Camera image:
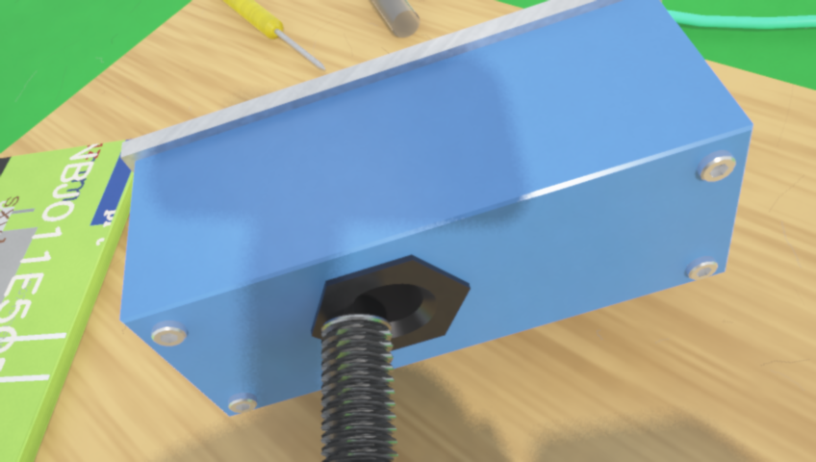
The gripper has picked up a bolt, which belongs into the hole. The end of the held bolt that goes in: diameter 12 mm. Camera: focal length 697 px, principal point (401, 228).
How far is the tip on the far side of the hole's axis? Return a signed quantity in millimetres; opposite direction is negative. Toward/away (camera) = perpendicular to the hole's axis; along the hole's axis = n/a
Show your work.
Tip at (356, 326), hole at (390, 312)
Gap along the axis ≈ 2.4 mm
Pushed straight in, it lands at (354, 314)
Its miss has a component of 4.6 px towards the camera
Scale that way ≈ 3.27 px/mm
Offset = 4.6 / 3.27 = 1.4 mm
=> -1.4
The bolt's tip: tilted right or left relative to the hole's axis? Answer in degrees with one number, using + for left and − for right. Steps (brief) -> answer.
Tip at (356, 326)
10 mm back along its center line: (357, 385)
If it were straight, that would be at (365, 380)
The difference has a component of 8.4 px left
At about 6.37 px/mm, that's 8.4 / 6.37 = 1.3 mm
Its back end leans asin(1.3 / 10) = 7° that way, so its tip points right
=> -7
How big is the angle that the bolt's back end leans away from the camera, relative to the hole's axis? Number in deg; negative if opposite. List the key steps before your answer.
If it were straight, the bolt would be seen about 57° from end-on
It's seen about 68° from end-on
Its back end leans 68 - 57 = 11° away from the camera, so its tip points towards the camera
=> 11
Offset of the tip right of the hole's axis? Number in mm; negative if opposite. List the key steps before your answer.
Tip at (356, 326), hole at (390, 312)
Gap along the axis ≈ 2.4 mm
Pushed straight in, it lands at (354, 314)
Its miss has a component of 35.4 px left
Scale that way ≈ 5.93 px/mm
Offset = 35.4 / 5.93 = 6.0 mm
=> -6.0
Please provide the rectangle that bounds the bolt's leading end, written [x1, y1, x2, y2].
[321, 313, 391, 339]
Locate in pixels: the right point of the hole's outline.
(425, 306)
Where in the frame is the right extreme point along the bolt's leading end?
(391, 324)
